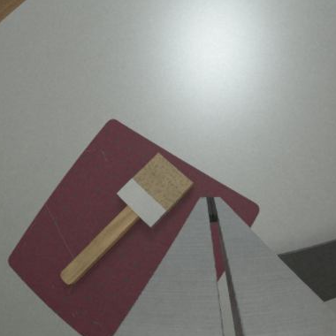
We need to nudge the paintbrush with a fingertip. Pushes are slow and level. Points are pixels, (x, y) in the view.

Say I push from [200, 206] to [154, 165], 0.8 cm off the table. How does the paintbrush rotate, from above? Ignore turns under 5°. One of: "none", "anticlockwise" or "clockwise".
anticlockwise
